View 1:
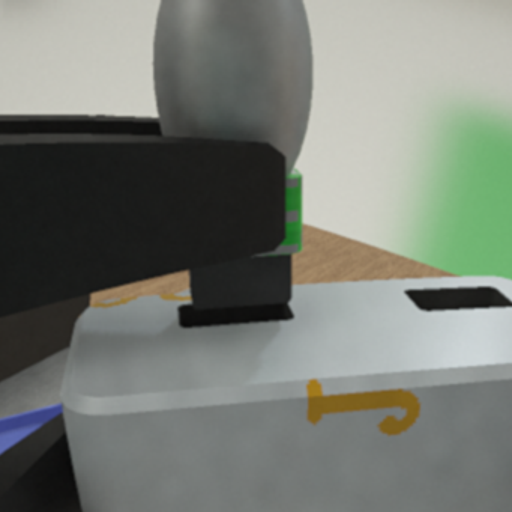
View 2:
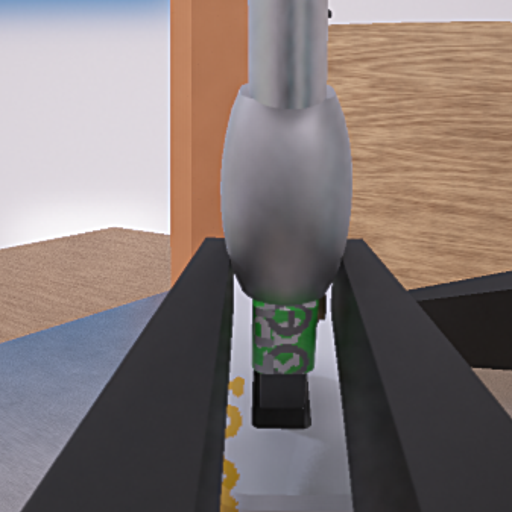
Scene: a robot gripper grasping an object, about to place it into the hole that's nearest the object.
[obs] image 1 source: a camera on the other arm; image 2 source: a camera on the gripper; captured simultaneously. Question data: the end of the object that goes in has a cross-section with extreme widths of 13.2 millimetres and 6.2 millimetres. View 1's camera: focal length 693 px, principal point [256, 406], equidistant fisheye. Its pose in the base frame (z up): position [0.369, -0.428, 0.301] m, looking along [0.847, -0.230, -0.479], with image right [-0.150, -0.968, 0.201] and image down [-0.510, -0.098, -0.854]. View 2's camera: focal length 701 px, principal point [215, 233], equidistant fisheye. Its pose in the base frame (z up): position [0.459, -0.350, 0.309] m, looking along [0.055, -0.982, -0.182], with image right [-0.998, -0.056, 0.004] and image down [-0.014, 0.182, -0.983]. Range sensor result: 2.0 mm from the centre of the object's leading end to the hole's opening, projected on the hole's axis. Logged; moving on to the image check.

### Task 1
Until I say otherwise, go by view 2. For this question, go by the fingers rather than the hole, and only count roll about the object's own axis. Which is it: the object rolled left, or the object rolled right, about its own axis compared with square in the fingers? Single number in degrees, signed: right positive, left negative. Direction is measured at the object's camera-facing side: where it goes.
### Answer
0

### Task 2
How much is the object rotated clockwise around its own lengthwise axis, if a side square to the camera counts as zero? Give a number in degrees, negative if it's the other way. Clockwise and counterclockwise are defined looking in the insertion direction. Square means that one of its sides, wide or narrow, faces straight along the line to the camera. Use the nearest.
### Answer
-2

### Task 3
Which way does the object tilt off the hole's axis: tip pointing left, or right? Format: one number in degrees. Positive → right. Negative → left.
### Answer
0

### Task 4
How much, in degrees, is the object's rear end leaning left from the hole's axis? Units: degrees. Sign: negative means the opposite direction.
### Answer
0

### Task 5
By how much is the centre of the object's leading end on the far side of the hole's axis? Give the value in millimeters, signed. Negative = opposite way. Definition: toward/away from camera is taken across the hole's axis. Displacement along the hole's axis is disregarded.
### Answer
0.8

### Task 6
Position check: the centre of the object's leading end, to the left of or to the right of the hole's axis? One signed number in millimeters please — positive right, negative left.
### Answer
-0.1
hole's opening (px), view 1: [234, 311]
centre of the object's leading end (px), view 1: [239, 297]
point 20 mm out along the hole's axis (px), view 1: [229, 166]
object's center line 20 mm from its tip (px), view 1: [235, 150]
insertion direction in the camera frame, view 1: [0.02, 0.86, 0.51]
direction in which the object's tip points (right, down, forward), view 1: [0.02, 0.86, 0.51]
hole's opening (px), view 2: [280, 396]
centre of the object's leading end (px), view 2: [280, 382]
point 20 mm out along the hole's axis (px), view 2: [284, 276]
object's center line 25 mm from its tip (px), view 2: [285, 226]
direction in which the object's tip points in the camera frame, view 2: [0.02, 0.92, 0.39]
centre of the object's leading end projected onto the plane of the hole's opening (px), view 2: [280, 393]
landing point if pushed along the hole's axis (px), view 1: [240, 311]
